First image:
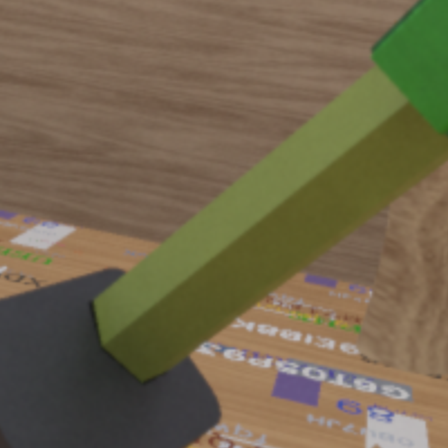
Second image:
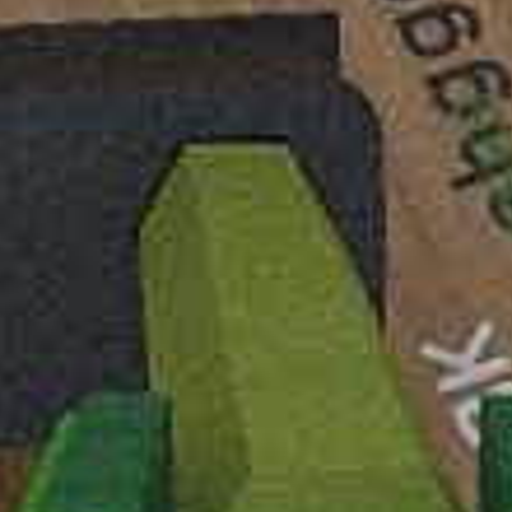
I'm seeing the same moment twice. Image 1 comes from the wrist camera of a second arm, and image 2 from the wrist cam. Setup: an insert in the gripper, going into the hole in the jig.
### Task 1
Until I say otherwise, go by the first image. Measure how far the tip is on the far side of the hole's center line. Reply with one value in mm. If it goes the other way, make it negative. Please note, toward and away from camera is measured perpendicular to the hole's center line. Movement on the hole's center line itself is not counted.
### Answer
0.1
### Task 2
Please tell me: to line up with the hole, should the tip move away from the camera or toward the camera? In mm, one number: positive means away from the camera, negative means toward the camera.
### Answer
-0.1
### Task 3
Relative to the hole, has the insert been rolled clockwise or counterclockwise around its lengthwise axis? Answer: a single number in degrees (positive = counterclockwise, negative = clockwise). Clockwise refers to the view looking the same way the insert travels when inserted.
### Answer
-2
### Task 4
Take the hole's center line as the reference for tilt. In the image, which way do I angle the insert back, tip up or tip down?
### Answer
Tip down
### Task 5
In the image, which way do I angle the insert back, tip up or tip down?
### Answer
Tip down
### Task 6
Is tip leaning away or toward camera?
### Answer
away
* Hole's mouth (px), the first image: [128, 337]
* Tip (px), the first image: [131, 334]
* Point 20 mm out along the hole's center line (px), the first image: [187, 286]
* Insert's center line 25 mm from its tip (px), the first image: [205, 276]
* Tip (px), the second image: [237, 229]
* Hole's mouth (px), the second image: [235, 227]
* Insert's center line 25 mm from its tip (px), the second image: [252, 286]
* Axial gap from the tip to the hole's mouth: 1.0 mm
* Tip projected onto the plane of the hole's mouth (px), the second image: [236, 227]
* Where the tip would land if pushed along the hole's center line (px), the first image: [129, 337]
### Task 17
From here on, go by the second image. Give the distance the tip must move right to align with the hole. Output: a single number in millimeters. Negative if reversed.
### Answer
-0.1
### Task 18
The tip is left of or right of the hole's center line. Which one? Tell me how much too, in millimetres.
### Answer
0.1 mm right
